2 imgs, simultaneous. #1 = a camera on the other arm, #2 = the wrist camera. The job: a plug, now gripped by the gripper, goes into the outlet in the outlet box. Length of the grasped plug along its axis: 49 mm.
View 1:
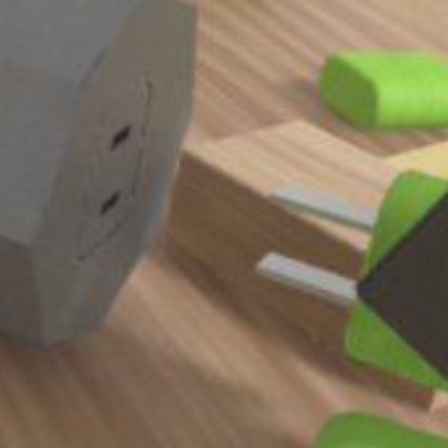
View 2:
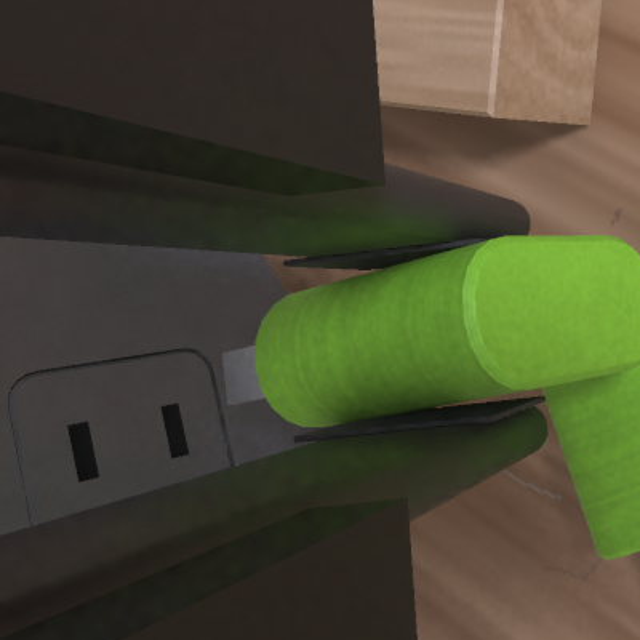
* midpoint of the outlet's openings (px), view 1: [115, 170]
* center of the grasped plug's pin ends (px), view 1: [268, 227]
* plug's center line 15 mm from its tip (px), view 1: [359, 257]
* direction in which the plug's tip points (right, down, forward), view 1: [-0.78, -0.31, 0.54]
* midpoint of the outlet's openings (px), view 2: [131, 440]
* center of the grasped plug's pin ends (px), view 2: [274, 372]
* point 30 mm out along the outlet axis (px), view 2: [279, 386]
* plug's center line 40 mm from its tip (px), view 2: [511, 320]
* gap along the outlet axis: 2.68 cm
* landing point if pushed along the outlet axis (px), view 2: [144, 421]
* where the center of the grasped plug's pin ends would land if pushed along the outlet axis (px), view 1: [118, 178]

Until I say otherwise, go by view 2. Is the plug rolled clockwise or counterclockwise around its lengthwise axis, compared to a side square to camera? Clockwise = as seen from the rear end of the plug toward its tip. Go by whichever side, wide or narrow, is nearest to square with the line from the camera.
clockwise

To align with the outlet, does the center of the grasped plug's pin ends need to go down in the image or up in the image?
down

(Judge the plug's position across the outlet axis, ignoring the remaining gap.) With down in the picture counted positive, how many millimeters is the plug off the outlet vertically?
-1.9 mm

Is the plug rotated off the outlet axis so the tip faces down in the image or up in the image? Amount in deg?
up, 5°

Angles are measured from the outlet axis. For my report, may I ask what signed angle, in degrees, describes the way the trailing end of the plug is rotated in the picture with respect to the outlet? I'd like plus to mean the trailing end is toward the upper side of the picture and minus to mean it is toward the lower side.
-5°

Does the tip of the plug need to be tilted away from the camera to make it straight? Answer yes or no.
no

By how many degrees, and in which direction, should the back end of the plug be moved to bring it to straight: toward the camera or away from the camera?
3°, away from the camera

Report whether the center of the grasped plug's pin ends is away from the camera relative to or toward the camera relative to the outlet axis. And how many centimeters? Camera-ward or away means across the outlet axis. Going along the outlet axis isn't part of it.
away, 0.26 cm

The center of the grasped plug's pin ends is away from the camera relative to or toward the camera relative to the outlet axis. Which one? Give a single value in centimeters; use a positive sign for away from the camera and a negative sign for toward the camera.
0.26

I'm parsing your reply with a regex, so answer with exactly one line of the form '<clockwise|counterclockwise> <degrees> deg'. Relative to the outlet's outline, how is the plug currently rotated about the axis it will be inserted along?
clockwise 3 deg

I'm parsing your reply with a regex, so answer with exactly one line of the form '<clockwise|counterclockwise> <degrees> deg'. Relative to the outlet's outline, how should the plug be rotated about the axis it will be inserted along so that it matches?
counterclockwise 3 deg
